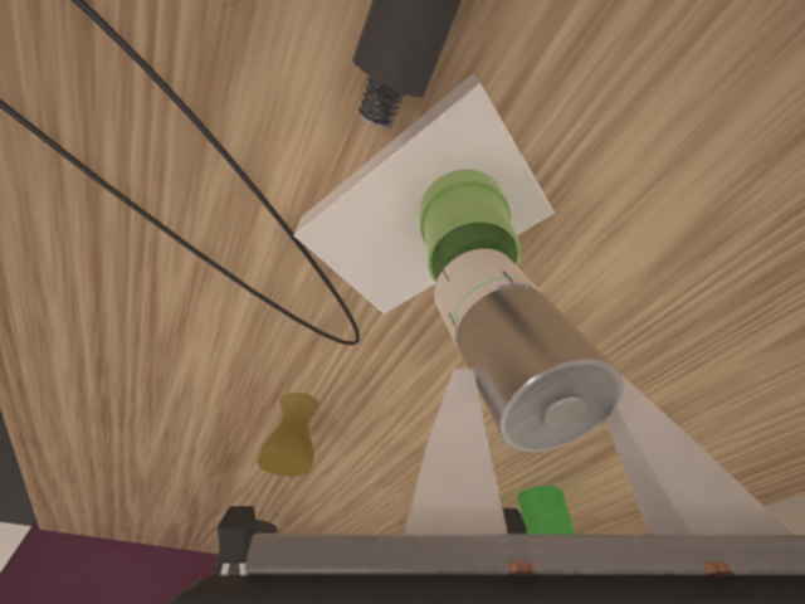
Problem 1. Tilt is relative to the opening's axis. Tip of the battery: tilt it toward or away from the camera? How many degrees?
Toward, 5°
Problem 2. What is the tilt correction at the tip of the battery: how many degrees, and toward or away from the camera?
5° toward the camera
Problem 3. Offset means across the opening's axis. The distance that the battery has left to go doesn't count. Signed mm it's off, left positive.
1.8 mm
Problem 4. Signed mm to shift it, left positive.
-1.8 mm
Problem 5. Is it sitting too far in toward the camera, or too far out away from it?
Too far out away from it
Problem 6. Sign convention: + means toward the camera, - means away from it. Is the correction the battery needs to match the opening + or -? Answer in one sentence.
The correction is +.
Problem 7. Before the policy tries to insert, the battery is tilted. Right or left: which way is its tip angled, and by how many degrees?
Left, 13 degrees
